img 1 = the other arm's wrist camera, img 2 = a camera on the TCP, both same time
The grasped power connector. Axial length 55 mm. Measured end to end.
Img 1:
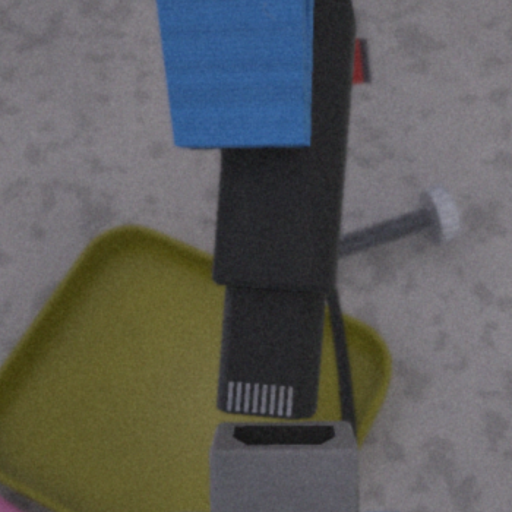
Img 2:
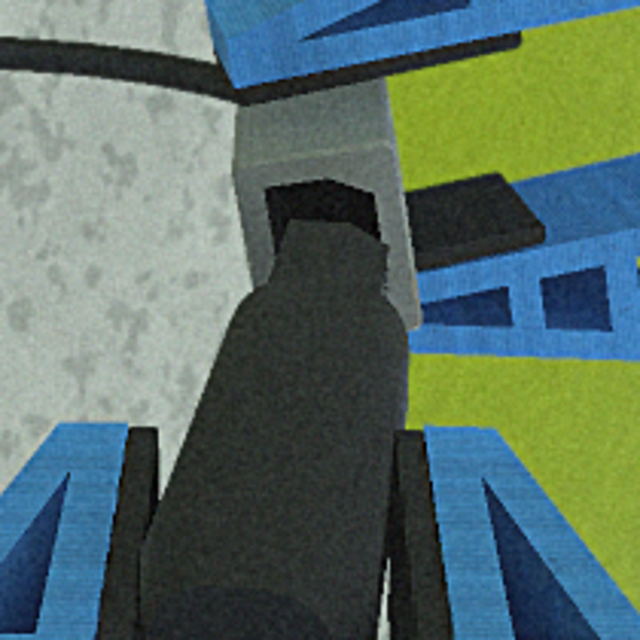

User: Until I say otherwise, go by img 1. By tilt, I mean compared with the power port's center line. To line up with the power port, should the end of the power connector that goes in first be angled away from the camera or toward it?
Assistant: away
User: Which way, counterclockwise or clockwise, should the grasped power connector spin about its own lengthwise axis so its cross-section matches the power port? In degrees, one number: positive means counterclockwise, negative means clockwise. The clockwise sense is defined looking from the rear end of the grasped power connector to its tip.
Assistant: 9
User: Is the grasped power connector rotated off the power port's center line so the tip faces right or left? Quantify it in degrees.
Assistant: 5 degrees left
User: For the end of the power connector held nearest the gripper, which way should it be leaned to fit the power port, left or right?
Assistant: left
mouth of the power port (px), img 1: [284, 434]
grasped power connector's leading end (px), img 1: [264, 413]
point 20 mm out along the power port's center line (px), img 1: [282, 278]
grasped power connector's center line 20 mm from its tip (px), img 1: [277, 255]
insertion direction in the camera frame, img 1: [0.01, 0.99, 0.15]
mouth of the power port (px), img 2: [328, 249]
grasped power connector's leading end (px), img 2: [338, 289]
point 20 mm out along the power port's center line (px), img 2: [335, 364]
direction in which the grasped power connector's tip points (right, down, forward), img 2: [0.16, -0.26, 0.95]
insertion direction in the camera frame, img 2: [0.03, -0.33, 0.94]
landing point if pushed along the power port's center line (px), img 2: [337, 274]
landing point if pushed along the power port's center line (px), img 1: [264, 435]
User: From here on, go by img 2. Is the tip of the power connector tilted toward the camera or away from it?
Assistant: away
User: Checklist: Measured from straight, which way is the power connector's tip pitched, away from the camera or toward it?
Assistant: The tip is pitched 4° away from the camera.
